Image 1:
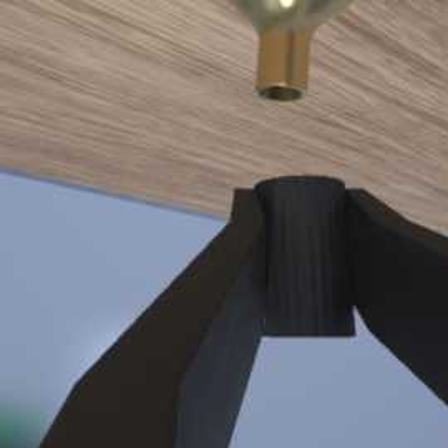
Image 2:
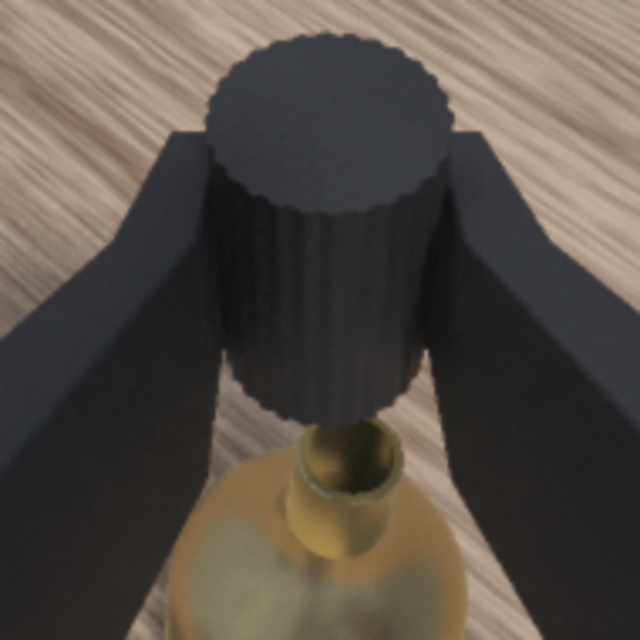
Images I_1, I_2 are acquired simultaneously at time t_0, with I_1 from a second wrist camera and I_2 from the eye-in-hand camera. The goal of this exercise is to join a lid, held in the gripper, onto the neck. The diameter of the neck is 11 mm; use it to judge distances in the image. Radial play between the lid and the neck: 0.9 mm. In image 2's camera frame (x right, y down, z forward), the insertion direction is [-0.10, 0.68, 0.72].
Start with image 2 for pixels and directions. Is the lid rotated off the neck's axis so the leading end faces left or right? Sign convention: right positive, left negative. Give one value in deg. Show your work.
Leading end at [324, 338]
20 mm back along its center line: [327, 196]
If it were straight, that would be at [352, 189]
The difference has a component of 22.6 px left
At about 12.76 px/mm, that's 22.6 / 12.76 = 1.8 mm
Its tail end leans asin(1.8 / 20) = 5° that way, so its leading end points right
Final answer: +5
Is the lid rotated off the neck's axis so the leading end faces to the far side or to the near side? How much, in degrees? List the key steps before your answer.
Leading end at [324, 338]
20 mm back along its center line: [327, 196]
If it were straight, that would be at [352, 189]
The difference has a component of 11.3 px to the near side
At about 9.36 px/mm, that's 11.3 / 9.36 = 1.2 mm
Its tail end leans asin(1.2 / 20) = 3° that way, so its leading end points to the far side
Final answer: Far side, 3°
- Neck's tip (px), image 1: [281, 93]
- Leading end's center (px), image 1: [298, 185]
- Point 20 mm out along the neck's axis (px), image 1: [274, 187]
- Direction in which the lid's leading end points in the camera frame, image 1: [0.00, -0.95, 0.31]
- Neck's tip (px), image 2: [350, 454]
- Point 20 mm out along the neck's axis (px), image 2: [378, 338]
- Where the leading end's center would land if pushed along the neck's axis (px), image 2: [303, 448]
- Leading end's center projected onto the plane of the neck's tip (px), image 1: [303, 96]
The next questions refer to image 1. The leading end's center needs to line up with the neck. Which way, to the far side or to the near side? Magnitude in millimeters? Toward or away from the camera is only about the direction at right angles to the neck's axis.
Near side, 0.9 mm
